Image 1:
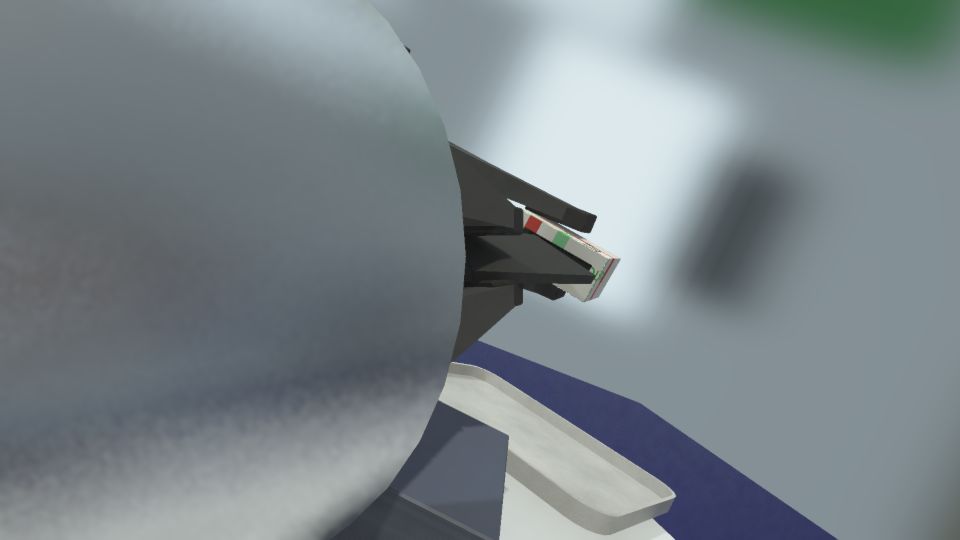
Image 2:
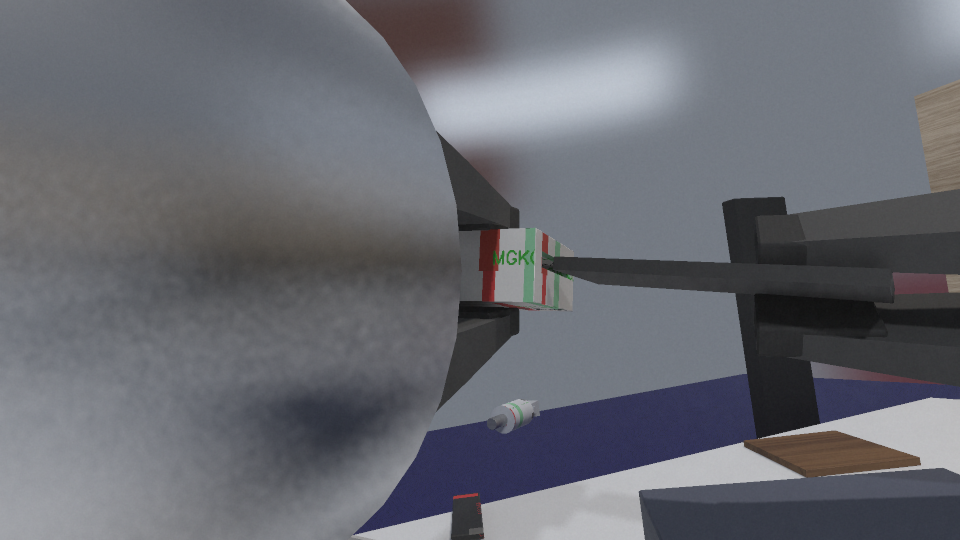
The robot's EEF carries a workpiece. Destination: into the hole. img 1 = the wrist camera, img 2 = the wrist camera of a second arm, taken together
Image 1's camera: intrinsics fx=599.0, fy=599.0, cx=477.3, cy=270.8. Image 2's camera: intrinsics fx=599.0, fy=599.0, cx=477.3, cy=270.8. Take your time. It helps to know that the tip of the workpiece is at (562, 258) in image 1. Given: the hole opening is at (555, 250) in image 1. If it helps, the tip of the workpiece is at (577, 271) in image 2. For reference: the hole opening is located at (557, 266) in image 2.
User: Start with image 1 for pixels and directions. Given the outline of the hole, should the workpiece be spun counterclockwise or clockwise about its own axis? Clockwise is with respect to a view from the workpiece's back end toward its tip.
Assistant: Counterclockwise
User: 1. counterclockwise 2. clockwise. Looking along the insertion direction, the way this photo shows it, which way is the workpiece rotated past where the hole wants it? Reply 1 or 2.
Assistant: 2
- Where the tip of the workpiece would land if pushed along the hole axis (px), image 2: (561, 271)
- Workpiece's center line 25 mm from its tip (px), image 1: (529, 255)
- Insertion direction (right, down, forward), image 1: [0.37, -0.02, 0.93]
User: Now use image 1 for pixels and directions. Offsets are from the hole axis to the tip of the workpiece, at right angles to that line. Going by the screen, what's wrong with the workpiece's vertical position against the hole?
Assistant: It's low
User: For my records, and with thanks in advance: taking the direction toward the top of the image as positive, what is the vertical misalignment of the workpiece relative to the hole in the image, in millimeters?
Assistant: -3 mm
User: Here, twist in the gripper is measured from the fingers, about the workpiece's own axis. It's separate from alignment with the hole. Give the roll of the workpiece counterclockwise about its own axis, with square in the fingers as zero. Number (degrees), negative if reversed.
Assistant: -31
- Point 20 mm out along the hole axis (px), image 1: (541, 249)
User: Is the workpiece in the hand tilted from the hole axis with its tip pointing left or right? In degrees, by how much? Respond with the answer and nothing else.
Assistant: 13° right
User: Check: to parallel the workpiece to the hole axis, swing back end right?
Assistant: Yes
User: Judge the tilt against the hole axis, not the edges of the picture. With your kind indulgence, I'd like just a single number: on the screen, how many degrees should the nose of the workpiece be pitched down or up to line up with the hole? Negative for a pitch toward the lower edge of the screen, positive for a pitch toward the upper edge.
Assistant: +2°
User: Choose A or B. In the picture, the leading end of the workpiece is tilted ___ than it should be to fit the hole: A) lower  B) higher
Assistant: A
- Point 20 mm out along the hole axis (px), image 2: (628, 266)
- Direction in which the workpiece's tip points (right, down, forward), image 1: [0.57, 0.02, 0.82]
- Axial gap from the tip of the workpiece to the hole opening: 5 mm
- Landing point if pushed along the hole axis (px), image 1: (565, 258)
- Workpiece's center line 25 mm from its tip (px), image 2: (661, 275)
